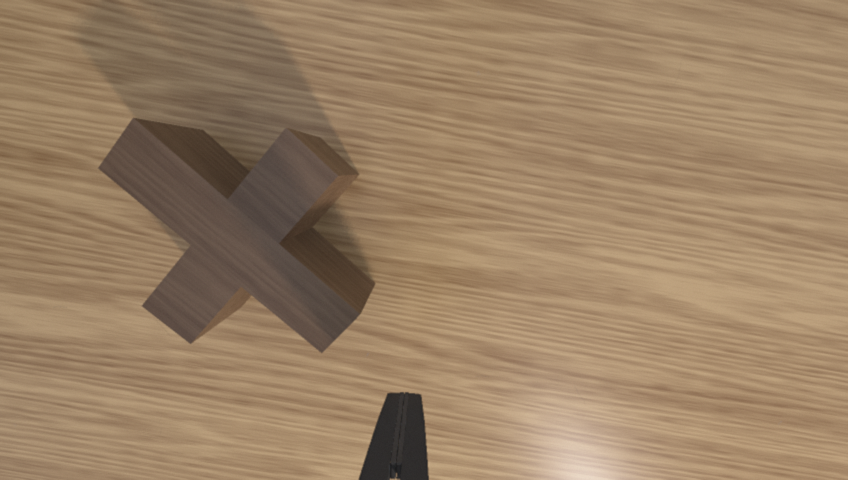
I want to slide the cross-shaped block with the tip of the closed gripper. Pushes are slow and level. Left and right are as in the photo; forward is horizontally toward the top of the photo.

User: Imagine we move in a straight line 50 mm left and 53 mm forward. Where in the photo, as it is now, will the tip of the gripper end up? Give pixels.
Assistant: (275, 277)

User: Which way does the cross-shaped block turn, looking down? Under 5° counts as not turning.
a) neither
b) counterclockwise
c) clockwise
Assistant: a

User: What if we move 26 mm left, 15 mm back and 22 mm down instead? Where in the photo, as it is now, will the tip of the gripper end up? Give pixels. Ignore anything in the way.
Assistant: (357, 392)

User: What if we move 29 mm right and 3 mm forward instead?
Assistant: (473, 392)

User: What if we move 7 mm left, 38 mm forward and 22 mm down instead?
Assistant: (391, 294)

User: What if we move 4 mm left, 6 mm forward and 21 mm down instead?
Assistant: (400, 356)

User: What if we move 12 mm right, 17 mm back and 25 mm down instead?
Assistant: (431, 393)

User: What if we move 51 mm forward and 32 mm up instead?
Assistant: (393, 323)
